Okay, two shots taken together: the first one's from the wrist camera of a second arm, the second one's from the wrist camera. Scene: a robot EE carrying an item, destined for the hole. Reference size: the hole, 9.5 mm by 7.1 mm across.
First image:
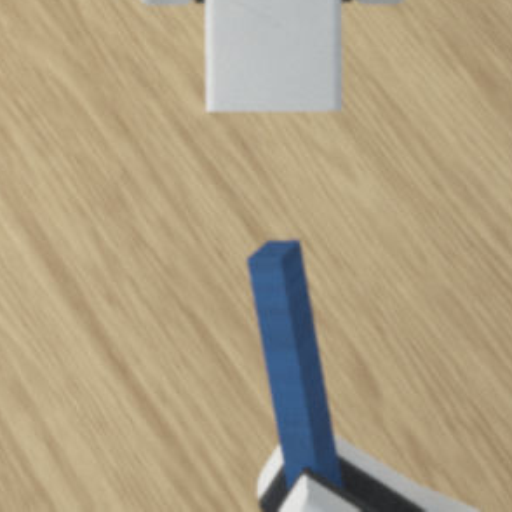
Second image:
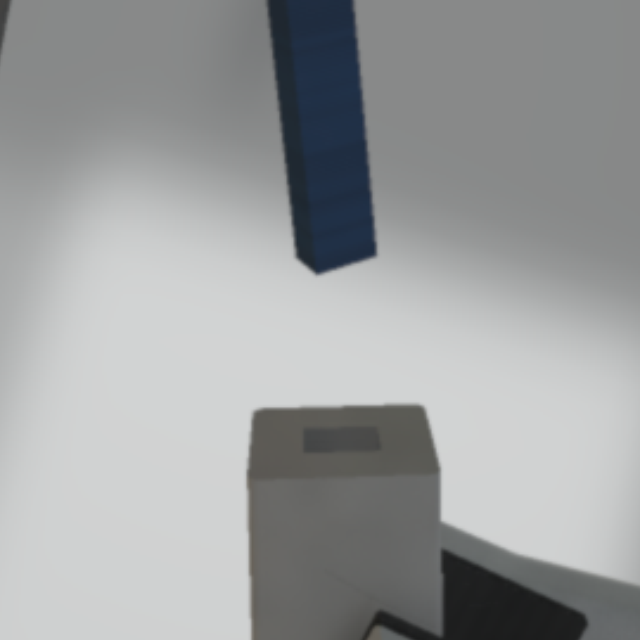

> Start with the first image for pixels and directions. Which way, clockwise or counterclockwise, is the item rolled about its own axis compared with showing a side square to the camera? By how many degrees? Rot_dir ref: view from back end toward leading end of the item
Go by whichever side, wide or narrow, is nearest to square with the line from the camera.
Counterclockwise, 27.5°

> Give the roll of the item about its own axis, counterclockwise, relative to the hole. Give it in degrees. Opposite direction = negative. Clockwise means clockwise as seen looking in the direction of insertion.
+24.7

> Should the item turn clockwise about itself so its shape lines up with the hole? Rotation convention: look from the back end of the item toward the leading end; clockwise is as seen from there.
Yes

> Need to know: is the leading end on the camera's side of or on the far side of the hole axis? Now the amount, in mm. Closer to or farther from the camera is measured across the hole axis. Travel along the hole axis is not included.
0 mm

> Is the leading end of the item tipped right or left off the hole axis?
Left

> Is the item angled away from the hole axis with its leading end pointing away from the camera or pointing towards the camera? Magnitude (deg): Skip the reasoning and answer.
Towards, 4.7°

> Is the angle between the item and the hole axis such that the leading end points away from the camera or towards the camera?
Towards

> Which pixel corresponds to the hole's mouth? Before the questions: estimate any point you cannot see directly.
[274, 105]

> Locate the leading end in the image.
[273, 249]

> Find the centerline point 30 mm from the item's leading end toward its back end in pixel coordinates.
[304, 424]

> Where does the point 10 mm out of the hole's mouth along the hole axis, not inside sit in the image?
[274, 167]

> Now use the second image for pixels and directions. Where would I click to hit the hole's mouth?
[341, 439]

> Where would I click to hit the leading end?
[336, 257]

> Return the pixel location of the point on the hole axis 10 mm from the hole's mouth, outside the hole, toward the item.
[339, 361]

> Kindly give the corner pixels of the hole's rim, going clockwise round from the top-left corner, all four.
[303, 428], [377, 426], [381, 450], [303, 453]

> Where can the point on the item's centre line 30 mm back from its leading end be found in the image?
[312, 21]

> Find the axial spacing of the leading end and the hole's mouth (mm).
23 mm

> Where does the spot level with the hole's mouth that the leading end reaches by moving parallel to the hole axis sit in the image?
[339, 438]

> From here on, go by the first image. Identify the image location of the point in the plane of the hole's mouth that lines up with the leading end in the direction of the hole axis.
[272, 105]

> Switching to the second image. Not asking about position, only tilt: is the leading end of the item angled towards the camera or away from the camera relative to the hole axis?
Away

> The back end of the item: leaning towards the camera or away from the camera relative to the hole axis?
Towards
